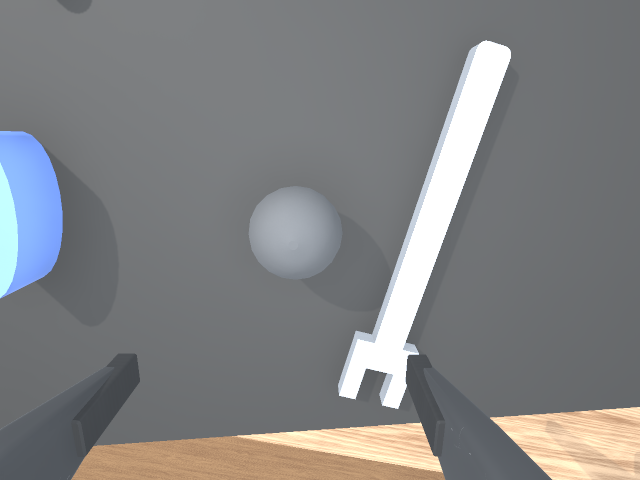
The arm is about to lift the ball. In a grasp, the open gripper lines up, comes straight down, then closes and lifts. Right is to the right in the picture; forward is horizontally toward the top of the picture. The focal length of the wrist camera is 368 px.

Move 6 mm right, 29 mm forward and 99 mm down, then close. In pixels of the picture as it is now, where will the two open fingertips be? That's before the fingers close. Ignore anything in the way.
[223, 220] and [377, 221]

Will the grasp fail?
Yes.

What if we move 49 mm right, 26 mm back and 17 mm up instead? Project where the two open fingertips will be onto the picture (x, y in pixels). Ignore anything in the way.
[285, 474] and [571, 473]

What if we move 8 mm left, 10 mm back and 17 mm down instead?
[140, 363] and [371, 364]

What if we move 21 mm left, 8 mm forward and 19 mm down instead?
[101, 319] and [338, 320]

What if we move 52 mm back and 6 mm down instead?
[163, 478] and [394, 477]
